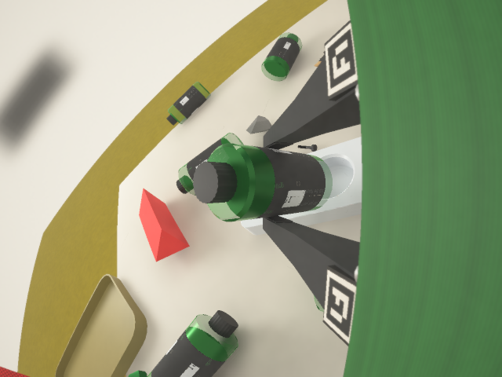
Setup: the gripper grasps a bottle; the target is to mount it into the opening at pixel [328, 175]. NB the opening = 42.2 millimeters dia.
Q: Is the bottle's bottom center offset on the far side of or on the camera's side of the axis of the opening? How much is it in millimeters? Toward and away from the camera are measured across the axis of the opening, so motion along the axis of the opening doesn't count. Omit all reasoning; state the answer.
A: 16.2 mm to the camera's side
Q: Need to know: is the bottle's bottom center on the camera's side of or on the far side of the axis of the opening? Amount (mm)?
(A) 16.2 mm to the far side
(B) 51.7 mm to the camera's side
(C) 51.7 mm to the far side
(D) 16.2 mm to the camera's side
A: D
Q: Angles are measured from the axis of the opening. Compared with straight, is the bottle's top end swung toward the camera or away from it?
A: The top end is swung toward the camera.
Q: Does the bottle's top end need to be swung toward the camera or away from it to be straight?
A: The top end needs to be swung away from the camera.
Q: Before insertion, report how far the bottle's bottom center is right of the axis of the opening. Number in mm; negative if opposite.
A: -15.6
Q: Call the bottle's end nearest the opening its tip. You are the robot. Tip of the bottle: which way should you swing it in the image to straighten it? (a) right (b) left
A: b
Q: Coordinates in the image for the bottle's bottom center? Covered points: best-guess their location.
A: (309, 182)
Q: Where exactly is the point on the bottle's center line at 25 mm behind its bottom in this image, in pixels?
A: (289, 182)
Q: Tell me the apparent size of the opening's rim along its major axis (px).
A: 50
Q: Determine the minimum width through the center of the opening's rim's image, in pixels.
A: 37
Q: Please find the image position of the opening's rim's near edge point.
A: (340, 191)
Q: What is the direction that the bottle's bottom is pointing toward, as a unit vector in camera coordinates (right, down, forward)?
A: [0.69, -0.01, 0.72]
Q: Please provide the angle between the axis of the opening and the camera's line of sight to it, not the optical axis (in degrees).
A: 43
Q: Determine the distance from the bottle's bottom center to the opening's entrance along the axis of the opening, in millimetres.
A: 23.7
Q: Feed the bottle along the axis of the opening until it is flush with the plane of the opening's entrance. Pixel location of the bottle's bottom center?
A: (321, 199)
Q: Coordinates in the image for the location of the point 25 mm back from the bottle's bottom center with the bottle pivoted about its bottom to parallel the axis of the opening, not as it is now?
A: (293, 162)
